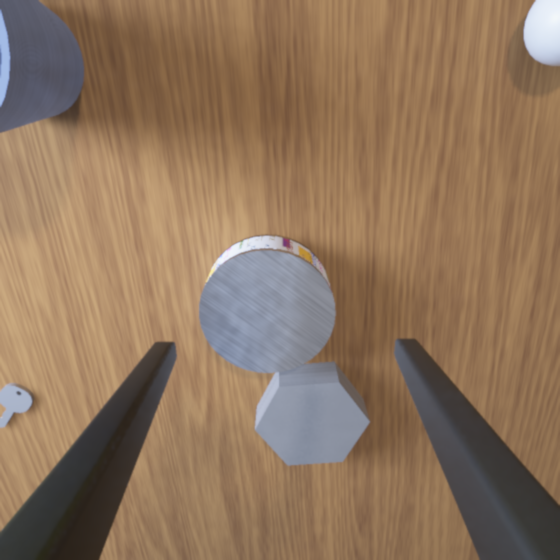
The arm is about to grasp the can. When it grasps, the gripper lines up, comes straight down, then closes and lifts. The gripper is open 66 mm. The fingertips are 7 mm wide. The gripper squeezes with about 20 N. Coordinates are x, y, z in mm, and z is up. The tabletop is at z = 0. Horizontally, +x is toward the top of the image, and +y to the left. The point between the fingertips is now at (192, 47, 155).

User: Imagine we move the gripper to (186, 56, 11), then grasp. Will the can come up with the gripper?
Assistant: No

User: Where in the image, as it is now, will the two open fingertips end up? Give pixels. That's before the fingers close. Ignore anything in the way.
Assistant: (217, 237) and (321, 236)

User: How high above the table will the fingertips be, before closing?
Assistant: 11 mm

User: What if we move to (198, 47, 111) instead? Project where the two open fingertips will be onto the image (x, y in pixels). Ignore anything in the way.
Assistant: (201, 278) and (367, 275)

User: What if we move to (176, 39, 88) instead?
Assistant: (232, 302) and (372, 301)

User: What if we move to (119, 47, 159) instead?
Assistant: (193, 528) and (376, 527)

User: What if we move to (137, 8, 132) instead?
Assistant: (298, 437) and (461, 436)

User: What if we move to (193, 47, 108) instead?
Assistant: (203, 287) and (365, 285)

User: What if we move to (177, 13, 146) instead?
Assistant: (288, 373) and (485, 371)

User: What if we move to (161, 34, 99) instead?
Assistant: (240, 344) and (384, 342)
